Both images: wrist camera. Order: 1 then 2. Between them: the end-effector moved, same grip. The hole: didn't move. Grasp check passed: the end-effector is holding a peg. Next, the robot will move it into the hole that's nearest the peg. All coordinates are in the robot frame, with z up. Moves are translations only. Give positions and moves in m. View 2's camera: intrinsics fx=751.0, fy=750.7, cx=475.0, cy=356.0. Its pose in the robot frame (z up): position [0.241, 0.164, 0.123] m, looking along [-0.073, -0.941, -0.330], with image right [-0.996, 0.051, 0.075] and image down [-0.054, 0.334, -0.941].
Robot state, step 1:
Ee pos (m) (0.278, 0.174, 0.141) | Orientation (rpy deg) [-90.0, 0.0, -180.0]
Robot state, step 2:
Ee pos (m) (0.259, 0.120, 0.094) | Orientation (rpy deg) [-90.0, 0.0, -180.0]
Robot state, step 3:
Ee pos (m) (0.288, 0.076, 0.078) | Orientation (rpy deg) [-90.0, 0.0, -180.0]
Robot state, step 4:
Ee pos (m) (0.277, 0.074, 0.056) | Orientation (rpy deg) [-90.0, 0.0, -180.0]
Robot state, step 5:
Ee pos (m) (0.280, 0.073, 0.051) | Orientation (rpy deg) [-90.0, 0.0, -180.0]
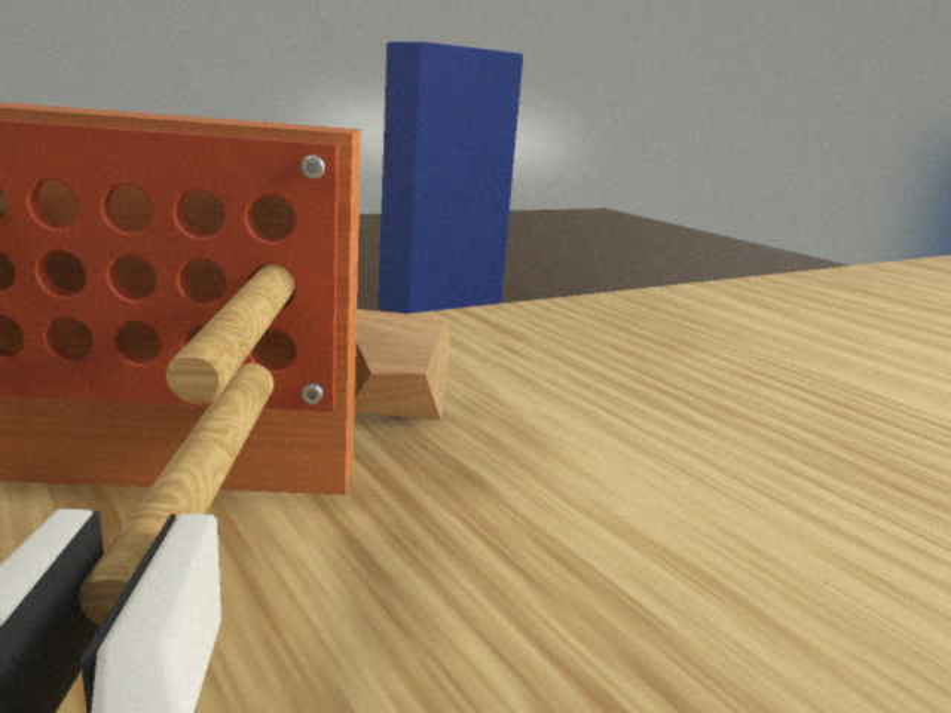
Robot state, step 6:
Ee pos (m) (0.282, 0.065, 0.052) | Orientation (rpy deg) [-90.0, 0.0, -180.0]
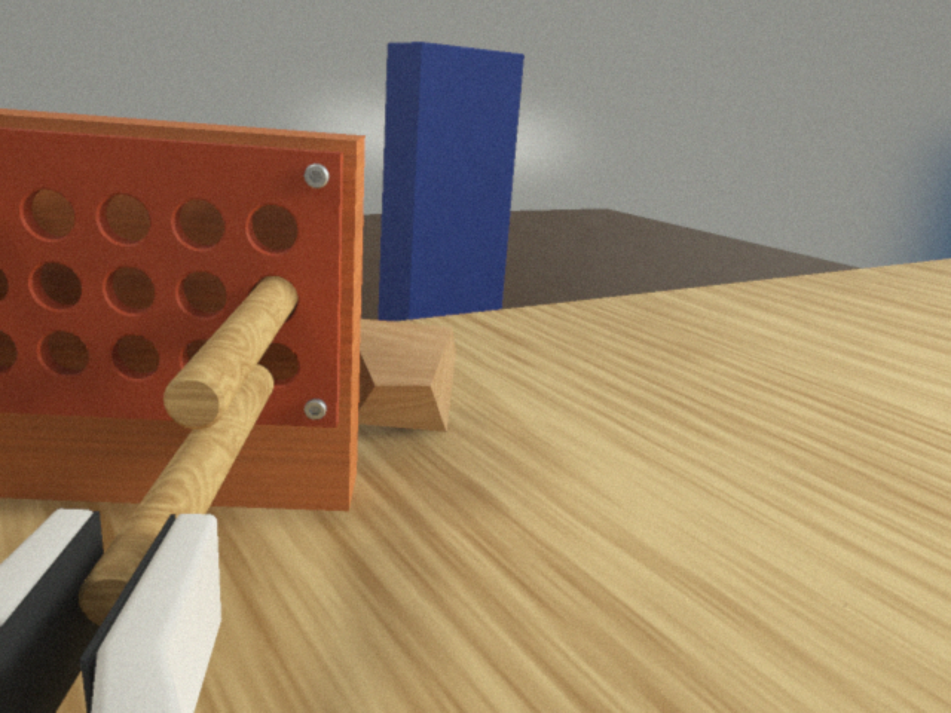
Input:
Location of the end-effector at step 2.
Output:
(0.259, 0.120, 0.094)
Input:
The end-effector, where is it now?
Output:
(0.282, 0.065, 0.052)
